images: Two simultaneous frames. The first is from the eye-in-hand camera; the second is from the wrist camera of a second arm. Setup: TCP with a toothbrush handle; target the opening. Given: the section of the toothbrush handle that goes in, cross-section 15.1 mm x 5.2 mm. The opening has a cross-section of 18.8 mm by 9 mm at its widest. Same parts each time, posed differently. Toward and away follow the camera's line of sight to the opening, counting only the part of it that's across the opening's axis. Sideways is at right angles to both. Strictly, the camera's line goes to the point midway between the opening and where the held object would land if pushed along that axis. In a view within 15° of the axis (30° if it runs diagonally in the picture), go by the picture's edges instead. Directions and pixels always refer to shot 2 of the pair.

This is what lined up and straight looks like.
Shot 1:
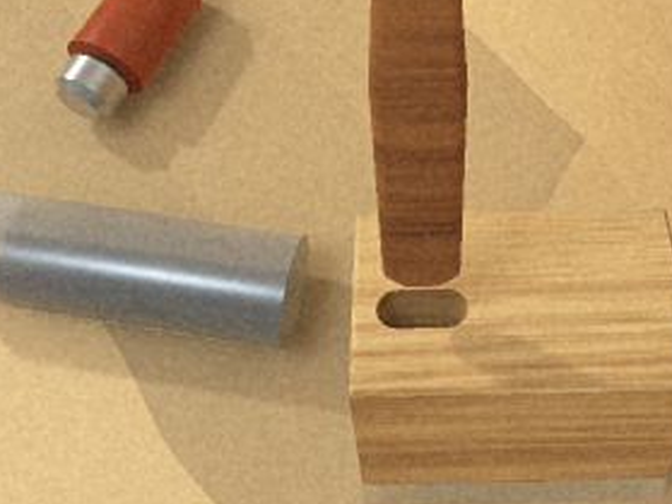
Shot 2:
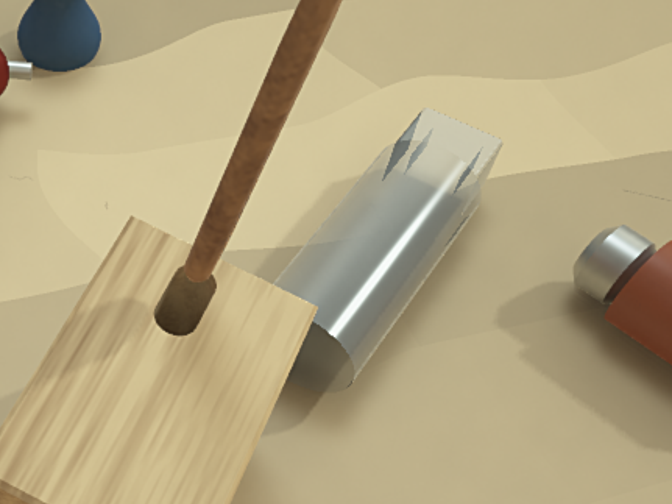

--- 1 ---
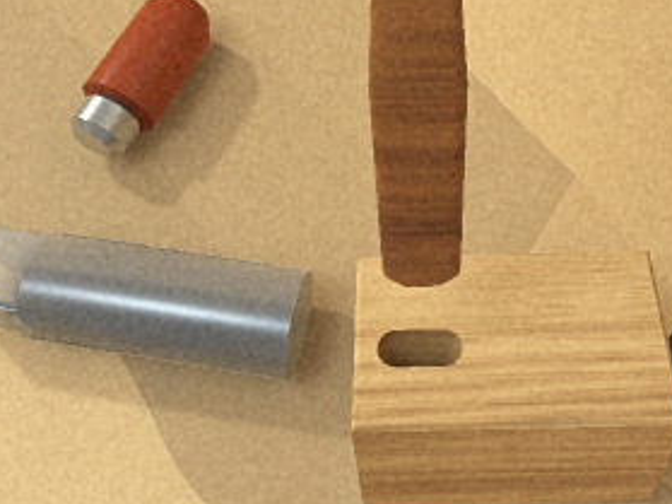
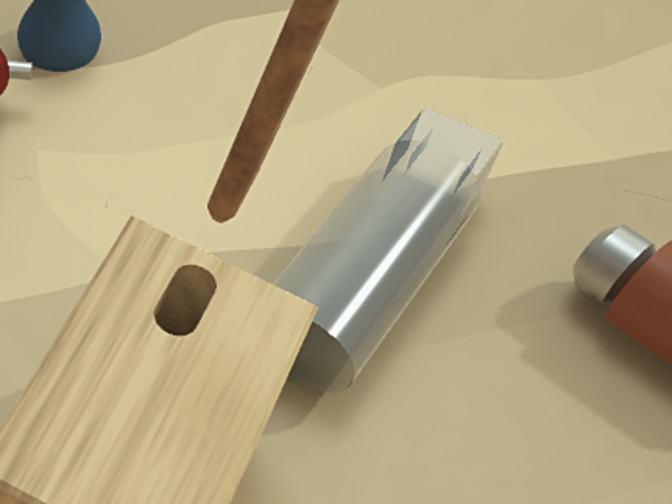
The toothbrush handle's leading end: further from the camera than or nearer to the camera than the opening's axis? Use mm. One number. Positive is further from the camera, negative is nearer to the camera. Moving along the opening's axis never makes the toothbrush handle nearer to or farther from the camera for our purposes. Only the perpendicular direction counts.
-0.6

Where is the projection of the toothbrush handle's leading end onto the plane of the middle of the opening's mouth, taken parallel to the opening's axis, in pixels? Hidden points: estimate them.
(182, 300)

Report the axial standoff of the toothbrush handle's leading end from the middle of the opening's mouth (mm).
28.6 mm

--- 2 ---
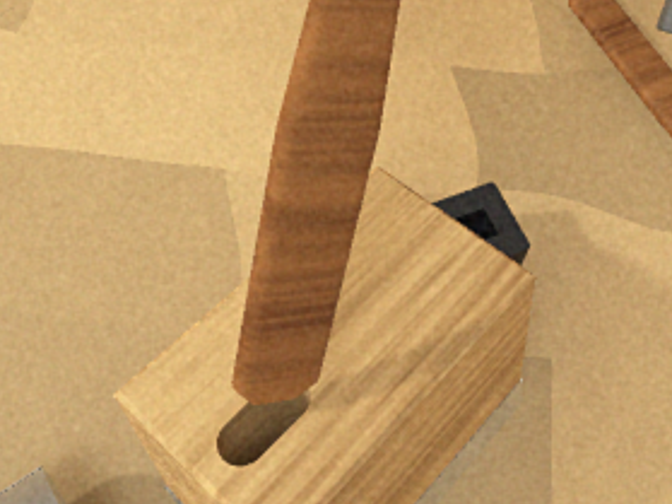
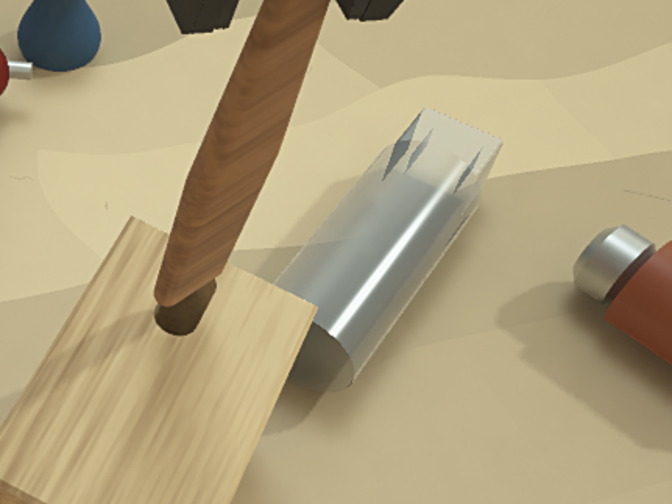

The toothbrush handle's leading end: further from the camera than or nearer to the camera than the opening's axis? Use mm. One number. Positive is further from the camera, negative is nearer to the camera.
-2.4

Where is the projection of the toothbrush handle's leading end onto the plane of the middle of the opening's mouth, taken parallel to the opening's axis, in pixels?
(177, 306)

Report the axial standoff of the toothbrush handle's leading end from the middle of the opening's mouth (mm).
6.8 mm
